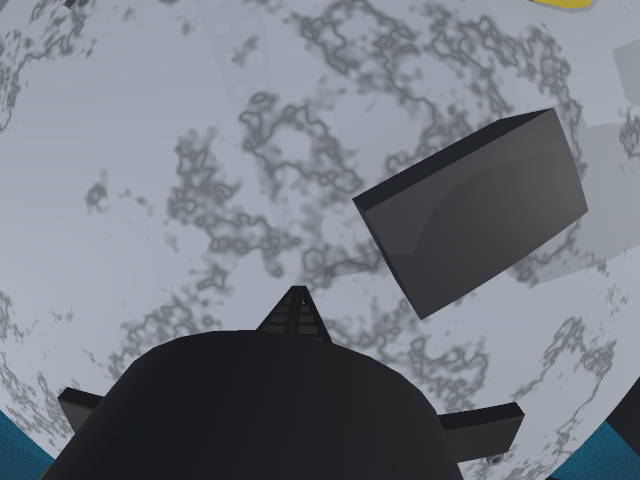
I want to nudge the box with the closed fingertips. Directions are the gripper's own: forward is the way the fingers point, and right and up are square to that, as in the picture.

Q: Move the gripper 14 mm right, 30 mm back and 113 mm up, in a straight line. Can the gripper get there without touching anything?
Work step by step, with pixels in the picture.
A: Path of the gripper's tip: [299, 290] to [332, 7]
Height above the table: 14 mm to 47 mm
Nothing is in the way.
Answer: Yes

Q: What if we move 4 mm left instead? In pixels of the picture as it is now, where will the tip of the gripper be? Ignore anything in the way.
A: [290, 290]
